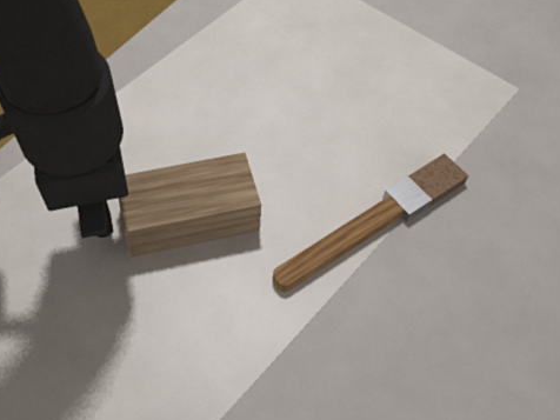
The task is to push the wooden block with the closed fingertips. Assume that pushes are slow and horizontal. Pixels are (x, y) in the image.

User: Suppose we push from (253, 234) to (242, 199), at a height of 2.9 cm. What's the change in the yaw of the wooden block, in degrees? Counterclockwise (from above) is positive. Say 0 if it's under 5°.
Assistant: 20
